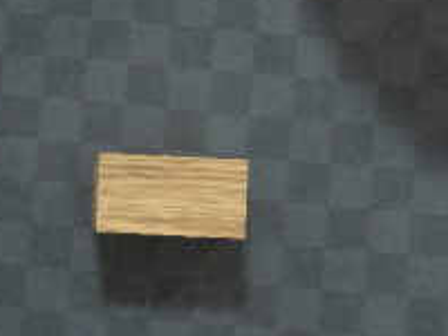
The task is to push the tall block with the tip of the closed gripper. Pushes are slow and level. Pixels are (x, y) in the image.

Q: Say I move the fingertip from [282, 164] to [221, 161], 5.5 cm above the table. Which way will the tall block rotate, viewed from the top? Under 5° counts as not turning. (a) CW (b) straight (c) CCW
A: c
